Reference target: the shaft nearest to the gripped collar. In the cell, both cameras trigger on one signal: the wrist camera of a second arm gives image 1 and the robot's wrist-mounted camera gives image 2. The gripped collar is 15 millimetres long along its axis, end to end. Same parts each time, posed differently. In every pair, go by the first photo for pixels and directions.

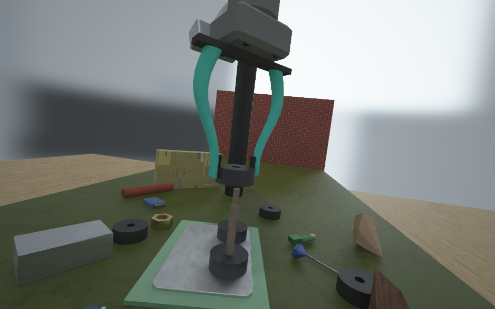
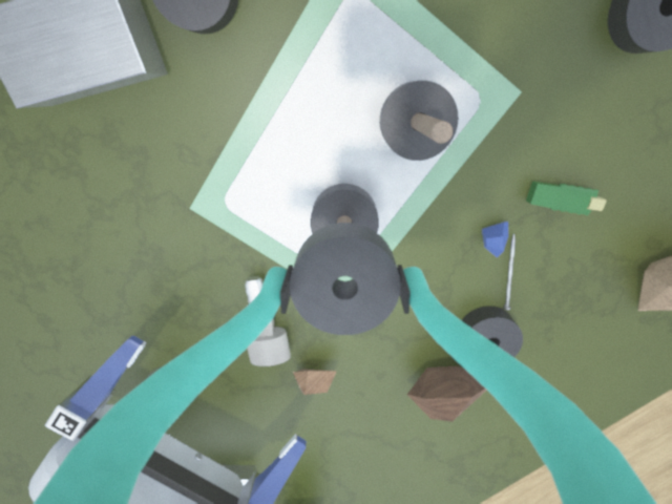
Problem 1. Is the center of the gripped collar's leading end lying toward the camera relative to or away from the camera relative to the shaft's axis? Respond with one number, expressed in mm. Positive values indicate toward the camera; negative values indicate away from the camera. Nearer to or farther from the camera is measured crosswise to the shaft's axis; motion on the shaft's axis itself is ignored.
-4.5
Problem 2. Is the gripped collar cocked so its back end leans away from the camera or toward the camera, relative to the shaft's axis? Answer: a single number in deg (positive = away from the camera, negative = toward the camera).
0
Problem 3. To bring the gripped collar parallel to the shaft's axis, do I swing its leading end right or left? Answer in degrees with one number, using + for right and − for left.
0
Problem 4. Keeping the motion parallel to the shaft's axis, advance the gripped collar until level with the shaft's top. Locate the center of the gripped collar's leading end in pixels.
(232, 203)

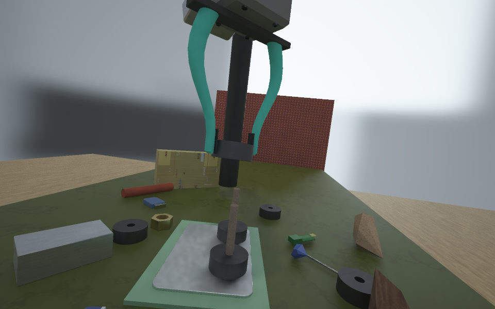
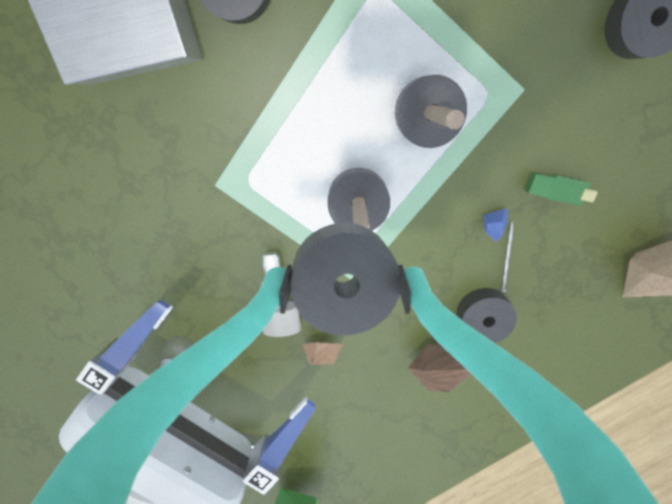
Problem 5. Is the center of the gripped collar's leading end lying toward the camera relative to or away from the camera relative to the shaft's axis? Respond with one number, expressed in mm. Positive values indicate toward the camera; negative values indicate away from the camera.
5.0
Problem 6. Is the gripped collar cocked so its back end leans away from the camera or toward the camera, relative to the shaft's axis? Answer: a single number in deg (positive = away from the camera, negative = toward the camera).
7
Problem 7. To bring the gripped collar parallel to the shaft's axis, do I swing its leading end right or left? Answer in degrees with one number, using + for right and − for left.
2
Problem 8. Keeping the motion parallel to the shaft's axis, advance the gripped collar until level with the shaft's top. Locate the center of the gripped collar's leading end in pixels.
(226, 206)

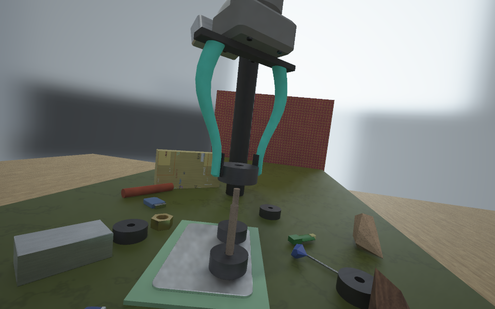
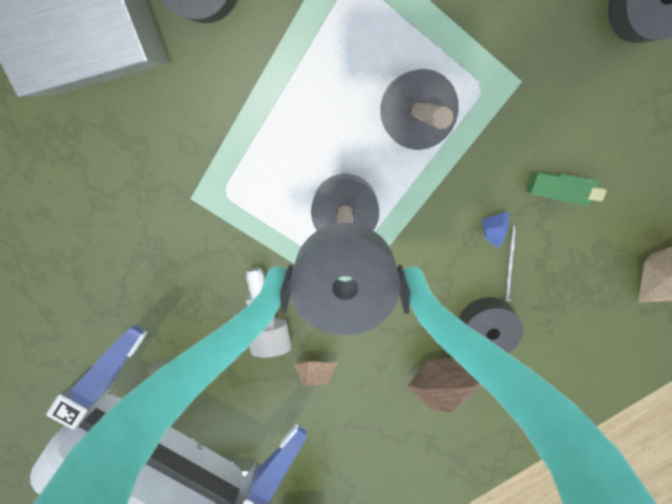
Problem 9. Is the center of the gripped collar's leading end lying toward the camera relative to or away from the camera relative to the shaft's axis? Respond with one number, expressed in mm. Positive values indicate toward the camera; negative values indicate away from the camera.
0.0
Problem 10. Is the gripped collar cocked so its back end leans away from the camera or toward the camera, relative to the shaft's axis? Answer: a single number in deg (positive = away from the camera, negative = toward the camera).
0
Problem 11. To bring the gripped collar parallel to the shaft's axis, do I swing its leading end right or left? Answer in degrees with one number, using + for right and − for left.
0
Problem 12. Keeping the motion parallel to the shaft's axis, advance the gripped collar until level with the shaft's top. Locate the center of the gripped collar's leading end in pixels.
(234, 205)

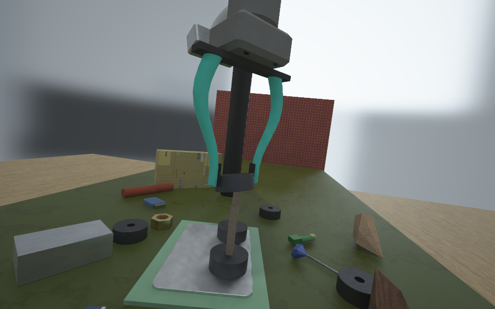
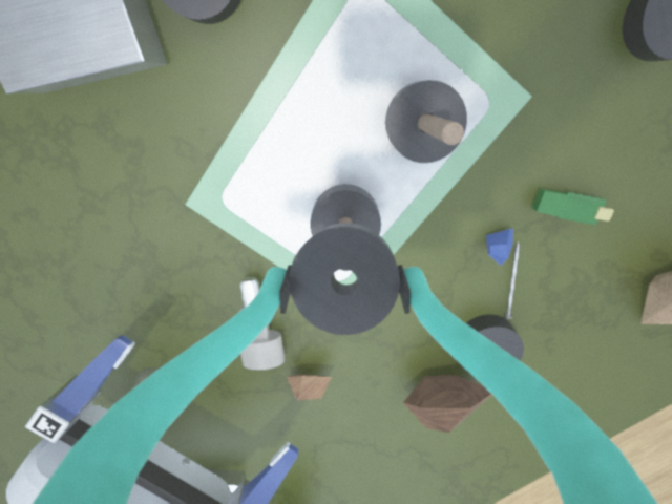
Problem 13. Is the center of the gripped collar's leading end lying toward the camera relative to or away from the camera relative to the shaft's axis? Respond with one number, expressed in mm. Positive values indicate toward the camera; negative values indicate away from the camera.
-2.1
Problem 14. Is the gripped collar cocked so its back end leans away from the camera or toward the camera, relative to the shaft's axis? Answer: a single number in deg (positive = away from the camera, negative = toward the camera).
8
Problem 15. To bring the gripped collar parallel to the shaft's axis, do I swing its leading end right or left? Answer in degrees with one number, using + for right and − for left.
-10
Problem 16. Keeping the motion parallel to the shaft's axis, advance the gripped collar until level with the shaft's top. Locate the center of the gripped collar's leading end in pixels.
(233, 204)

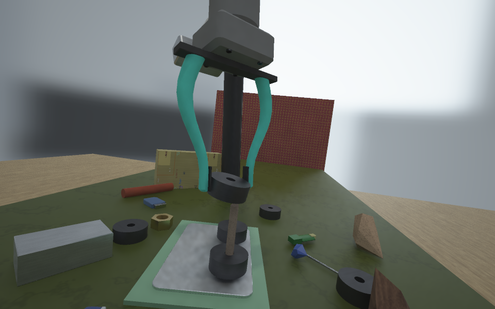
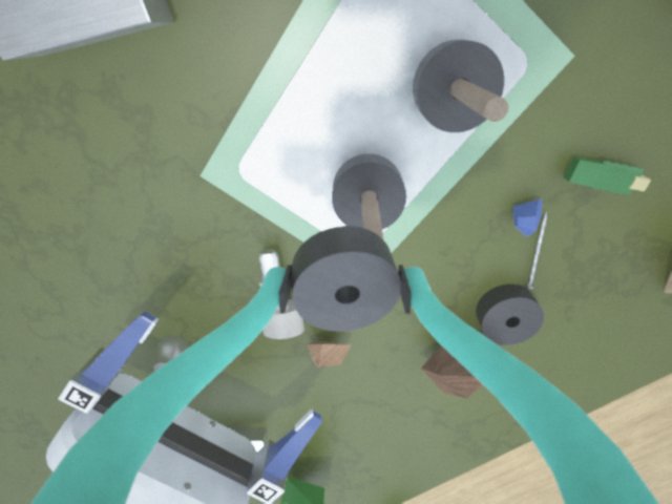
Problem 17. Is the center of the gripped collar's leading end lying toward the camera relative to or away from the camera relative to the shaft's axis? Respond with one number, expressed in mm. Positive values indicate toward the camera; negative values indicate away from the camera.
9.6
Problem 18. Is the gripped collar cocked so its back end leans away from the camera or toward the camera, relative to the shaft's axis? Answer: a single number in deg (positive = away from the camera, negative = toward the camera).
-3
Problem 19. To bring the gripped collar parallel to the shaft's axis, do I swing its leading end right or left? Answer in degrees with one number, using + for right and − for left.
11
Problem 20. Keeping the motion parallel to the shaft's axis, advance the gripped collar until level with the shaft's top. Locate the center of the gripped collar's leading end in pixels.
(224, 207)

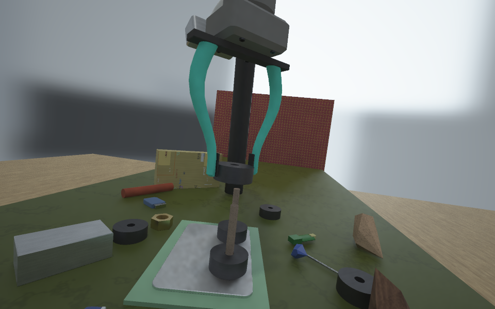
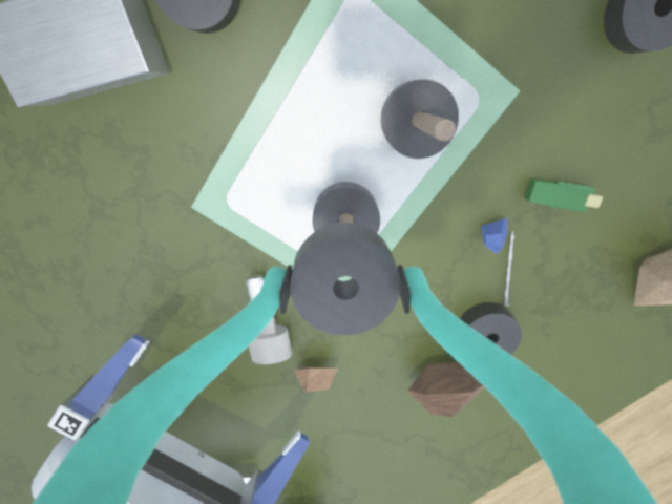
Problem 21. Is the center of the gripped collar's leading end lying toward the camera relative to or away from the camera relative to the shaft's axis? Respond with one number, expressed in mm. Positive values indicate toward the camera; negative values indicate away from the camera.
-2.5
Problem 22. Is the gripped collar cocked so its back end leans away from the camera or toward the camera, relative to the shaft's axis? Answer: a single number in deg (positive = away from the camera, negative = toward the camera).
1
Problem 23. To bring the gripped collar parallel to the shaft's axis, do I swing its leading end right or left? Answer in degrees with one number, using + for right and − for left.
1
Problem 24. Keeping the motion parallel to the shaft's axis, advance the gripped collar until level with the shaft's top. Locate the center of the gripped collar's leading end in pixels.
(230, 204)
